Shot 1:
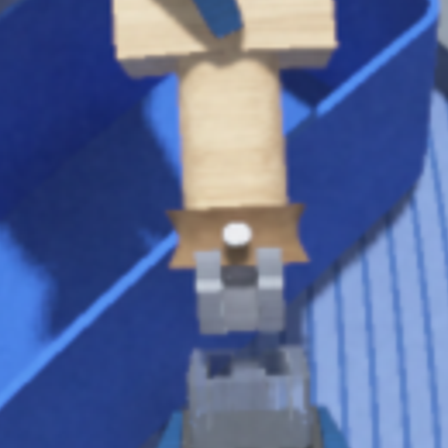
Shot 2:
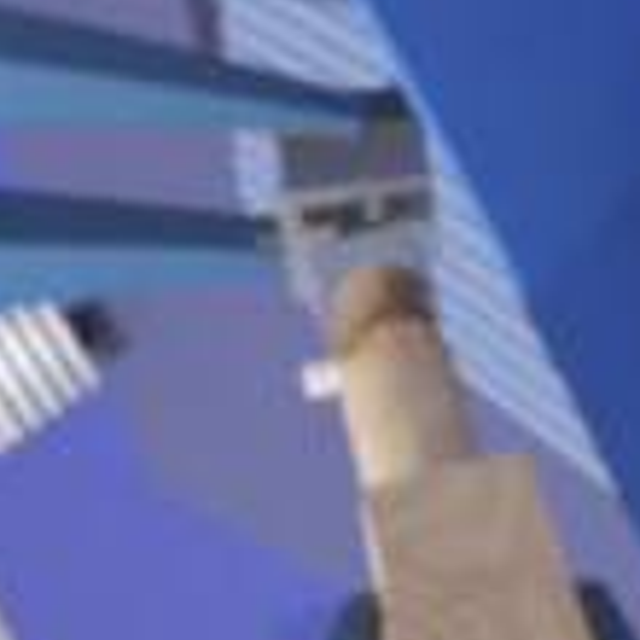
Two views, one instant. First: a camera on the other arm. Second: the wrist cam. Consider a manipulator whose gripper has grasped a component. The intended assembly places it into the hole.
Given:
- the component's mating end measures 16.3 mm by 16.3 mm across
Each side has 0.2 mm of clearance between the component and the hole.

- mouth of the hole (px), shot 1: (248, 363)
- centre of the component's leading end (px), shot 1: (242, 328)
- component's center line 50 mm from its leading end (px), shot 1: (228, 81)
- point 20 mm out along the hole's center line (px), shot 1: (243, 266)
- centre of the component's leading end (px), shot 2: (364, 270)
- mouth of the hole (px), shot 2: (360, 241)
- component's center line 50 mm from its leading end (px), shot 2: (443, 537)
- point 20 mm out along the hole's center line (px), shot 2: (369, 336)
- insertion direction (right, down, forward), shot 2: [-0.06, -0.86, 0.50]
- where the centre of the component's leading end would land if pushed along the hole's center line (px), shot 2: (361, 237)
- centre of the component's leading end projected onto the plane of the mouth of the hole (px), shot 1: (244, 363)
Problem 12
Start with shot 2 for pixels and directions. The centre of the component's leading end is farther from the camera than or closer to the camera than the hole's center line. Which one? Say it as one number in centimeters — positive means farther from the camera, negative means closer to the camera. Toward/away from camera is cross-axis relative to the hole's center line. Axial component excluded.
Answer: -0.09
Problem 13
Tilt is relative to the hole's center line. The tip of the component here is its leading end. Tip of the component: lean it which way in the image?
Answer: Right
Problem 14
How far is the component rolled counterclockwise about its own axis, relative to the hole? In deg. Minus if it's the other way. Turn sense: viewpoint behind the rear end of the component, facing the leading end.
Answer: 0
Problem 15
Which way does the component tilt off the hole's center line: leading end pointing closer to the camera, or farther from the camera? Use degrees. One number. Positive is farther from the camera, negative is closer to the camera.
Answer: 0
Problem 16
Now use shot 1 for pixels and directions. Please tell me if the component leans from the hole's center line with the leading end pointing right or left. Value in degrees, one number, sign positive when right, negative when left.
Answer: 0
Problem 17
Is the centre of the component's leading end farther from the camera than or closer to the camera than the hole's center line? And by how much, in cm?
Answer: farther, 0.03 cm
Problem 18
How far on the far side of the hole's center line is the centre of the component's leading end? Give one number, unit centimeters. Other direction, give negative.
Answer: +0.03
